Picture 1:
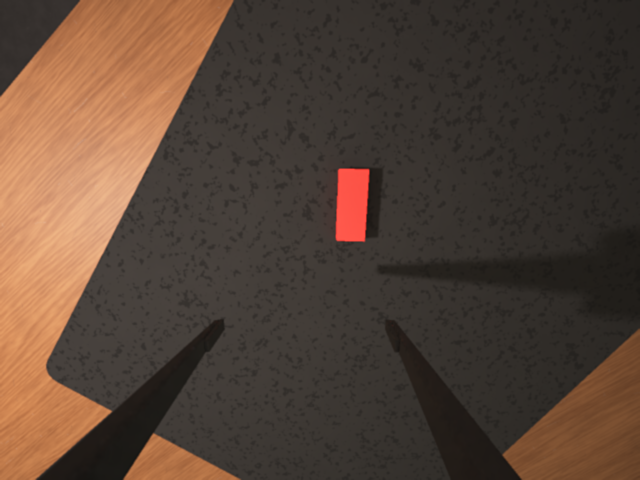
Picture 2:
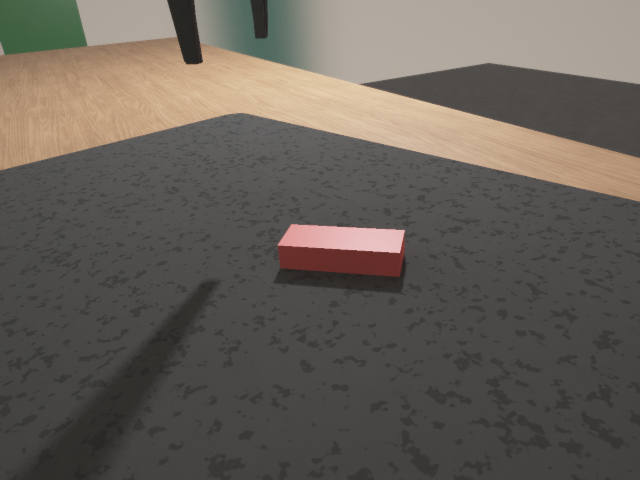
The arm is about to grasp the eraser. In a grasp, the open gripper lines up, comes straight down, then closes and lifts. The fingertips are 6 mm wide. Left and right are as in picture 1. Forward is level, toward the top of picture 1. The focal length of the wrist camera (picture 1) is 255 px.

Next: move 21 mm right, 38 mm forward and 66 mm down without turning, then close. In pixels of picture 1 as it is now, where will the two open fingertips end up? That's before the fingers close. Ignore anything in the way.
[284, 226] and [395, 225]

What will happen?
The fingers miss it, and close on air.

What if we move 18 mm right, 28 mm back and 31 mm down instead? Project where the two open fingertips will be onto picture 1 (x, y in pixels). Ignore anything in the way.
[275, 338] and [400, 338]

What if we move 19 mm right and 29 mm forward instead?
[260, 267] and [429, 267]

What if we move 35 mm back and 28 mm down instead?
[246, 350] and [371, 350]

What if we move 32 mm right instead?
[289, 324] and [450, 324]

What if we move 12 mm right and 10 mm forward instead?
[247, 305] and [410, 305]

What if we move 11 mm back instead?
[226, 343] and [383, 343]

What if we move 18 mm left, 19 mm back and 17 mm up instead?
[172, 383] and [350, 384]
